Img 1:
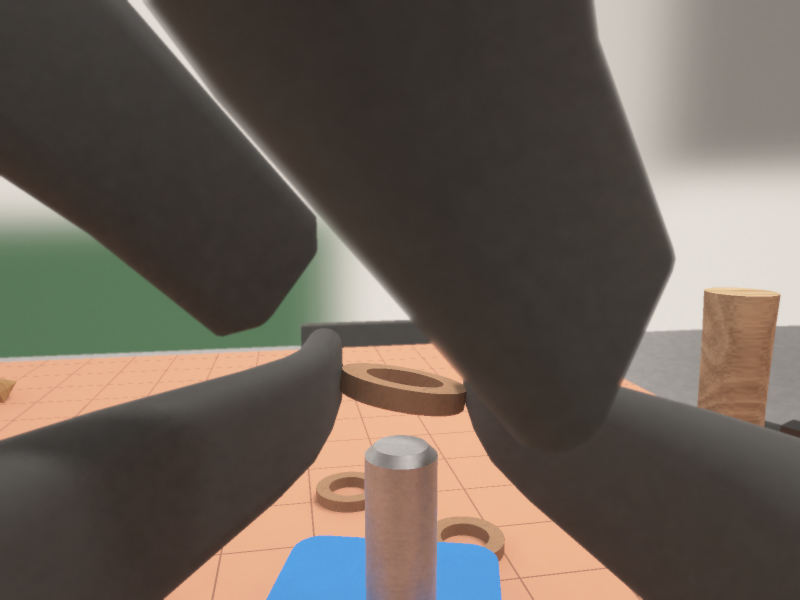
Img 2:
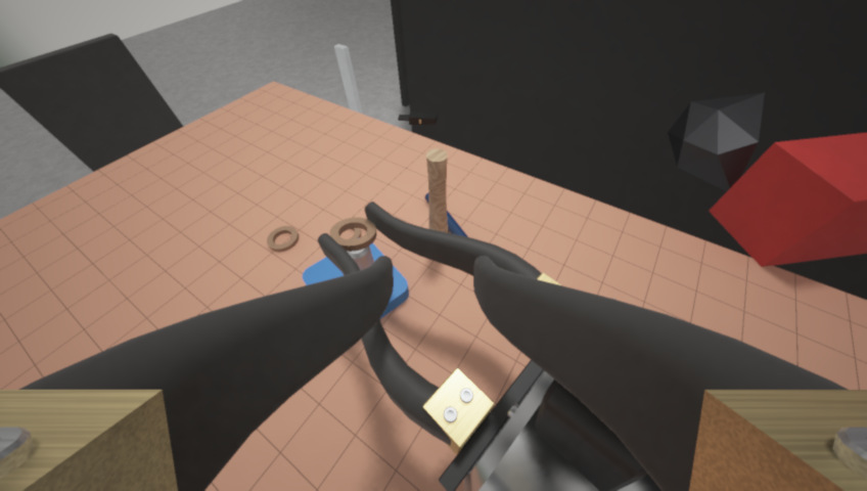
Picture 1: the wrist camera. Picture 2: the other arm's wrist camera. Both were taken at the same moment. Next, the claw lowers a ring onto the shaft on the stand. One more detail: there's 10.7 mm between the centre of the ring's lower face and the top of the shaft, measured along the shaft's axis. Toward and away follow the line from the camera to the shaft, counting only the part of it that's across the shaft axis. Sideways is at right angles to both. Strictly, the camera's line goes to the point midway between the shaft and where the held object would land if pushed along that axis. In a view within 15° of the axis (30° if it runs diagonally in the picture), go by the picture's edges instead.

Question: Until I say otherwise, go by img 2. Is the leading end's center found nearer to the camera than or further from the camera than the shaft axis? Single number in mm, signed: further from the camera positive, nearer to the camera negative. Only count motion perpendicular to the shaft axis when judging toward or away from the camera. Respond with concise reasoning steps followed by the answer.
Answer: Img 2: leading end at (354, 236), shaft at (356, 246)
Img 1: leading end at (401, 398), shaft at (401, 445)
Let g be the gap along the axis, d the offset away from img 2's camera, and s the offset to the right in img 2
s ≈ 0.8 mm
In img 2 it looks 5.5 mm out along the axis: 0.64 g + 0.76 d = 5.5
In img 1 it looks 9.2 mm out along the axis: 0.93 g + 0.35 d - 0.14 s = 9.2
Solving: g = 10.7 mm, d = -1.7 mm
Answer: -1.7

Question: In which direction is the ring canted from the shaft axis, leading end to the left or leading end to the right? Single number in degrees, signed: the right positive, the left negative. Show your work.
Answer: Leading end at (354, 236)
10 mm back along its center line: (351, 222)
If it were straight, that would be at (349, 225)
The difference has a component of 2.3 px to the right
At about 1.88 px/mm, that's 2.3 / 1.88 = 1.2 mm
Its tail end leans asin(1.2 / 10) = 7° that way, so its leading end points to the left
Answer: -7

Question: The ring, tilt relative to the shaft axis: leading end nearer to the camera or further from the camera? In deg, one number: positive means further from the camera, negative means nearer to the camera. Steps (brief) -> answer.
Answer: If it were straight, the ring would be seen about 42° from end-on
It's seen about 51° from end-on
Its tail end leans 51 - 42 = 9° further from the camera, so its leading end points nearer to the camera
Answer: -9
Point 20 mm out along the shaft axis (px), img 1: (401, 351)
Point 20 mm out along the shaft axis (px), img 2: (347, 224)
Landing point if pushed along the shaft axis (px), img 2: (358, 248)
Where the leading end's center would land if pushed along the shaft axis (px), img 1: (401, 448)

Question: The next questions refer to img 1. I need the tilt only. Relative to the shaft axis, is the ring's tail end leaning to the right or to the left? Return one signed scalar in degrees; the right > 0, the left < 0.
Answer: 10

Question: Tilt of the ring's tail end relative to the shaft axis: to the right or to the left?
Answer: Right
